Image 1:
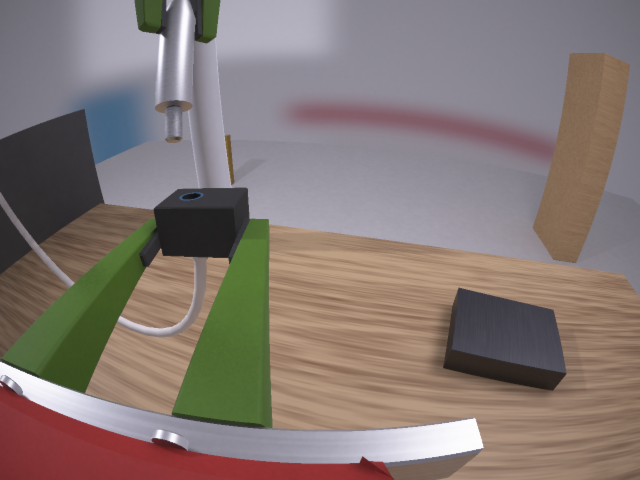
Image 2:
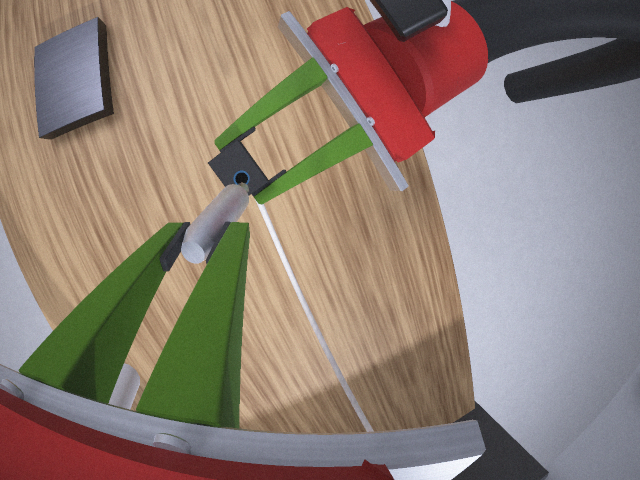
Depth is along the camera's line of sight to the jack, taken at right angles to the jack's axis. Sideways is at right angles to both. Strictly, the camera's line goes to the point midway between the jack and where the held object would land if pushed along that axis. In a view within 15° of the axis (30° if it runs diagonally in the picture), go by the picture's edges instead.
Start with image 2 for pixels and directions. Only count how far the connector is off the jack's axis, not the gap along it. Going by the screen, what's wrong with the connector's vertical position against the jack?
It's low
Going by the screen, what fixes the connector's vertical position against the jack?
Bring it higher
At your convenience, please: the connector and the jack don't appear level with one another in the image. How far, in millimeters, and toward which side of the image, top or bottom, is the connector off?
Toward the bottom, 3.2 mm
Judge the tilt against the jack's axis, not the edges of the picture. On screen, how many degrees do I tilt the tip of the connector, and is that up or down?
16°, down
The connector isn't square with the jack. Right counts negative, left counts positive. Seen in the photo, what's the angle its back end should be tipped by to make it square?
-13°
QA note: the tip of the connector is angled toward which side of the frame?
Right
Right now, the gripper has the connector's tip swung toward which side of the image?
Right
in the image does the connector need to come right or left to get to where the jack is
left
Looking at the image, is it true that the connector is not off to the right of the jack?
No
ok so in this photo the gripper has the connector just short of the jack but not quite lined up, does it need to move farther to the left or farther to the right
farther to the left
